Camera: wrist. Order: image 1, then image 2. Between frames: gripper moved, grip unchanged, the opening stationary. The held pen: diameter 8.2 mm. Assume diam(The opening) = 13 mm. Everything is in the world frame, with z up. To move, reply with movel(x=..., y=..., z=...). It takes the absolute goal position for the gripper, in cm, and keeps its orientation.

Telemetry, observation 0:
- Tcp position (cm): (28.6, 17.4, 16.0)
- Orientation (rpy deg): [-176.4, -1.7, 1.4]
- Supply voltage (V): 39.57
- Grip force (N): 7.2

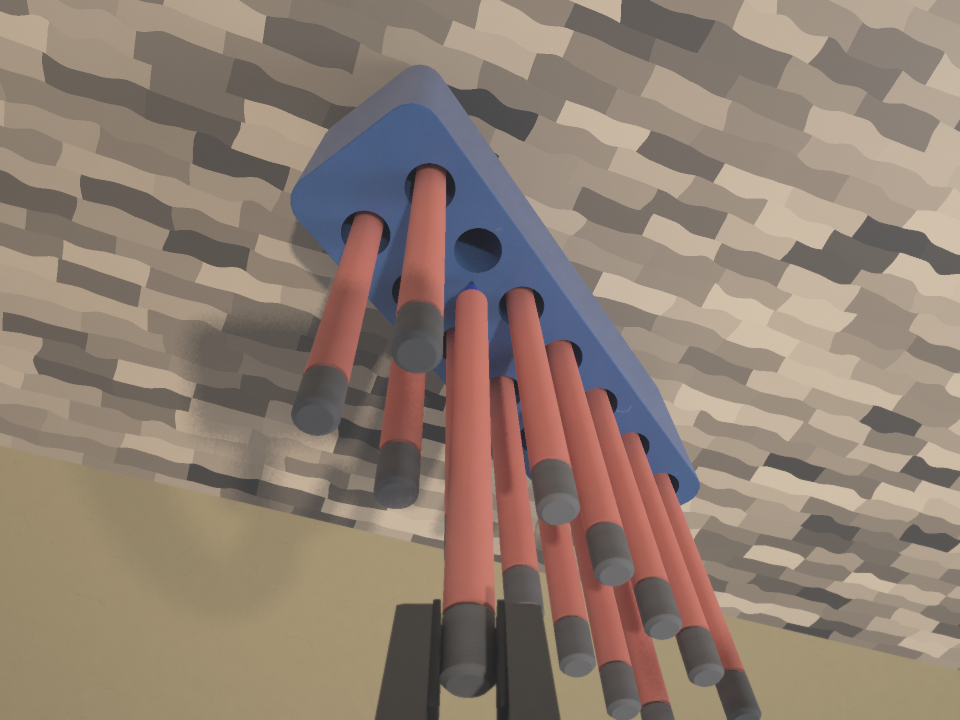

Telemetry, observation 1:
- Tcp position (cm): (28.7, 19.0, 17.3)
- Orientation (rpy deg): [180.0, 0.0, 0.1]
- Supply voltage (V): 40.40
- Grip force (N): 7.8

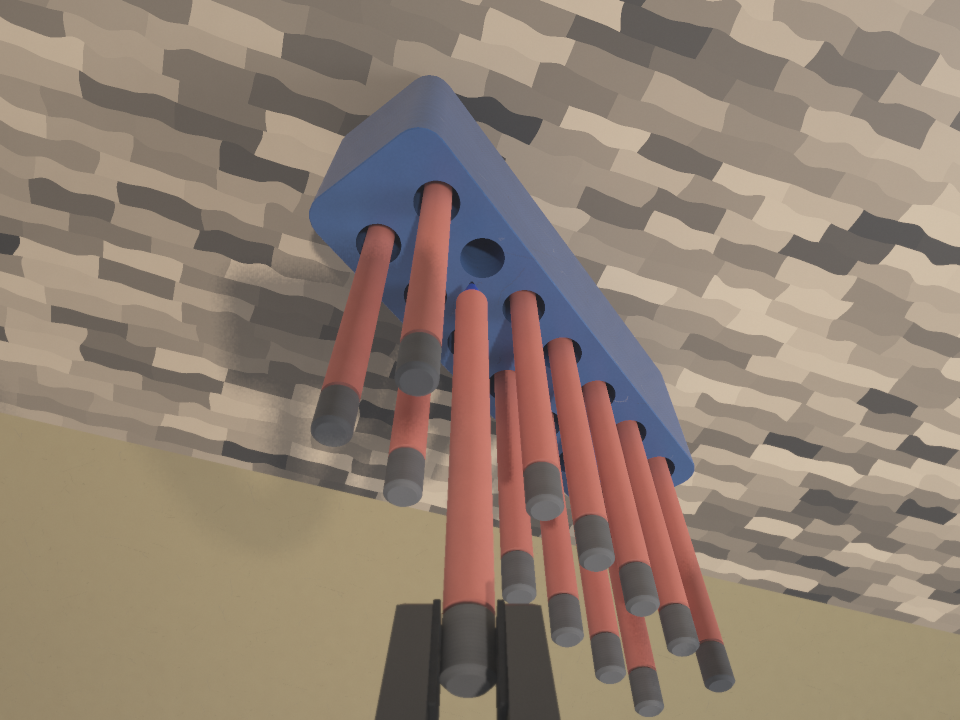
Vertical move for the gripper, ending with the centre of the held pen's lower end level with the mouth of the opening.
movel(x=28.7, y=19.0, z=15.9)
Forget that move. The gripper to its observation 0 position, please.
movel(x=28.6, y=17.4, z=16.0)
